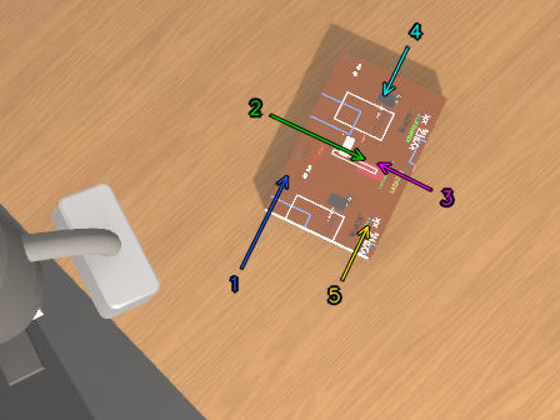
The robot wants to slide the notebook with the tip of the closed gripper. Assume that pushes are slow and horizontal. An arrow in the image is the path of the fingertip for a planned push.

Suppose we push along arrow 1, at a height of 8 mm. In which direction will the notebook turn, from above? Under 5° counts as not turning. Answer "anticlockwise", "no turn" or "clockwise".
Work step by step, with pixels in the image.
The push goes from (241, 268) to (286, 176).
In the image, it goes mostly up.
The center of mass is at (356, 154).
The push's line passes left of the center of mass.
Pushing up, left of the center of mass, turns it clockwise.
Answer: clockwise
